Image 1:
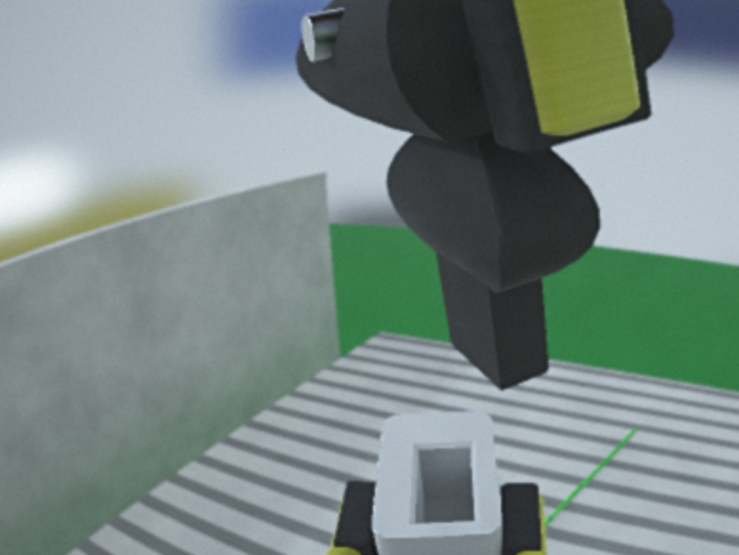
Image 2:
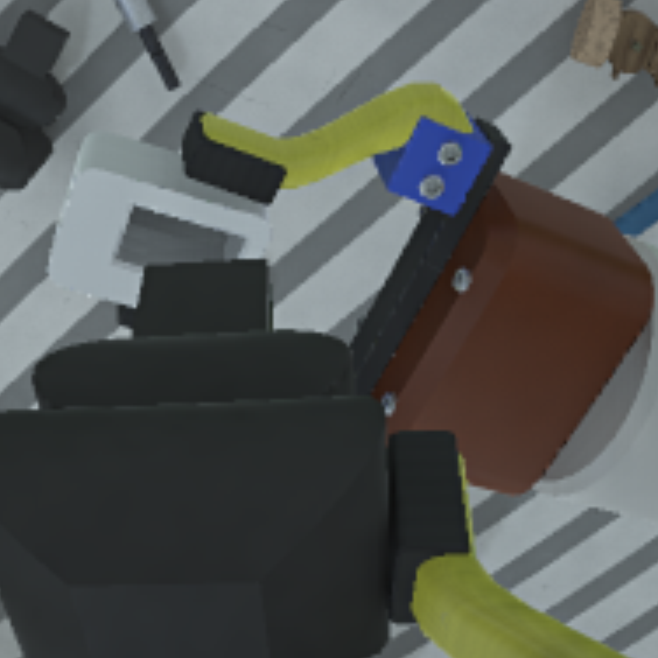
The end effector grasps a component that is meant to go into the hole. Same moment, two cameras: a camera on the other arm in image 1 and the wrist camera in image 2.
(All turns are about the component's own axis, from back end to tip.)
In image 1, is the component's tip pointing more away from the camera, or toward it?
Away
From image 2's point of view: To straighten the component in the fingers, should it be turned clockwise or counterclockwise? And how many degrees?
Clockwise, 4 degrees
